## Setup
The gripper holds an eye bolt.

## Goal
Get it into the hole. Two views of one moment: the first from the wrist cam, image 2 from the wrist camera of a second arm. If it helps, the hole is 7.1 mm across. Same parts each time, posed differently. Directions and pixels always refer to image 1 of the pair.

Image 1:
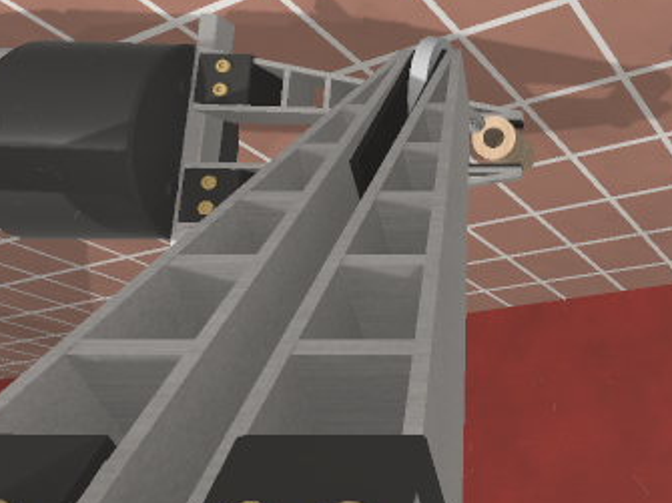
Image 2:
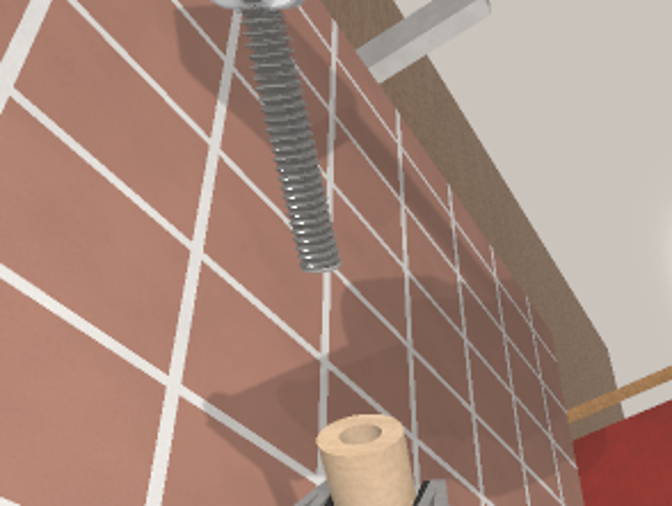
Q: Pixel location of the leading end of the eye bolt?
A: [475, 123]
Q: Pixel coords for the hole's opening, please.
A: [493, 137]
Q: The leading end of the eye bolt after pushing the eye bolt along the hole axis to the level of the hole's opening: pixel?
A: [493, 137]
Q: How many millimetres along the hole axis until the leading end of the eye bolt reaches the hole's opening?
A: 27.9 mm

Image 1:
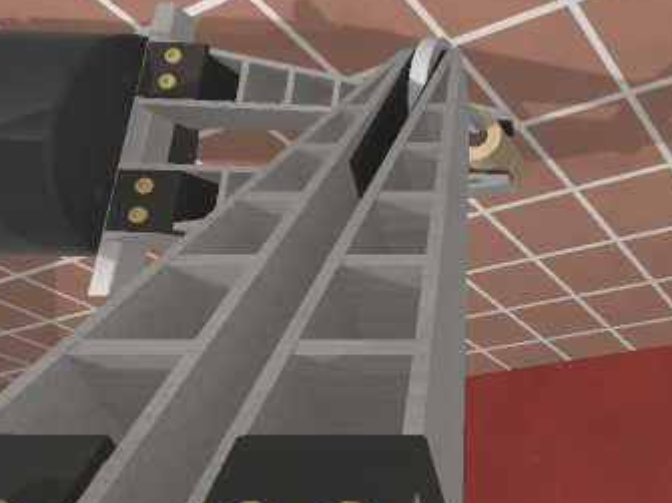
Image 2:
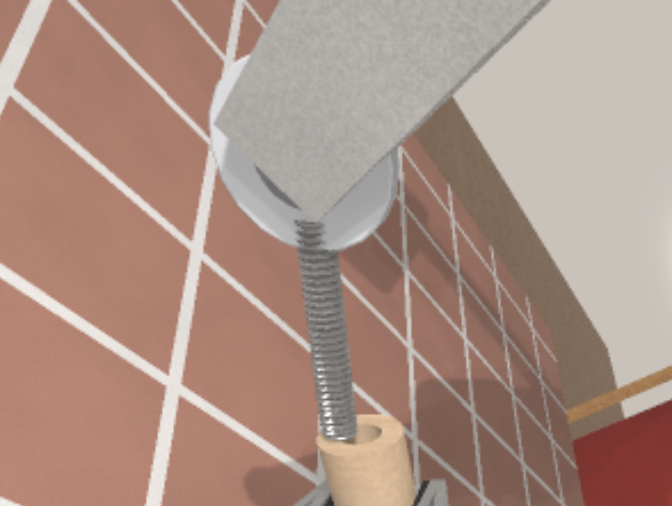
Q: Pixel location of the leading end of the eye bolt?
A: [475, 123]
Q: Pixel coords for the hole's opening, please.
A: [475, 135]
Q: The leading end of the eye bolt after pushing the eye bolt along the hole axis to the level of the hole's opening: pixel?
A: [475, 123]
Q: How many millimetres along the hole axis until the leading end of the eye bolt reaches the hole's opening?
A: 0.4 mm

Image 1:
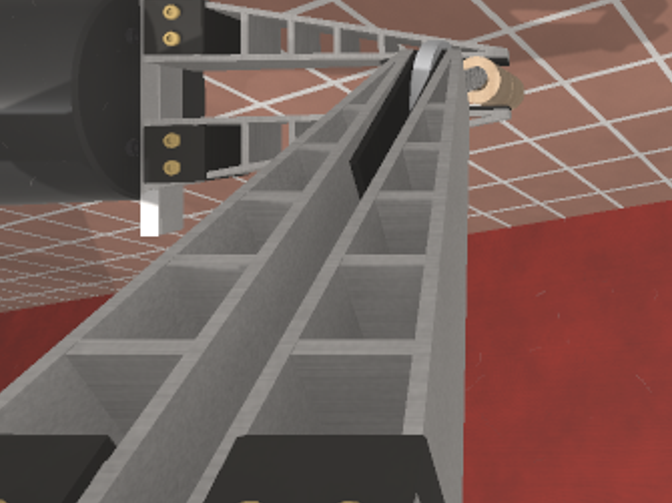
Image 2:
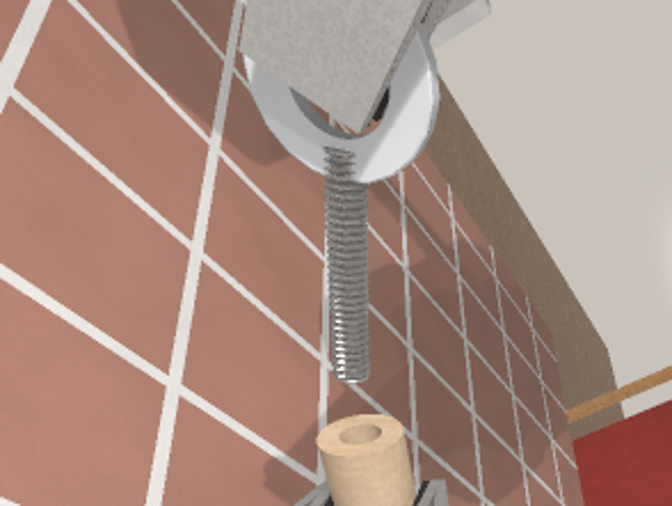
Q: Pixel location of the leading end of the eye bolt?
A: [477, 76]
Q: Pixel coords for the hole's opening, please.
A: [476, 79]
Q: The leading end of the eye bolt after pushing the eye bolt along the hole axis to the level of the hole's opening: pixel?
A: [484, 79]
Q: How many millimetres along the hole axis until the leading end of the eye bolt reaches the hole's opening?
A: 9.7 mm
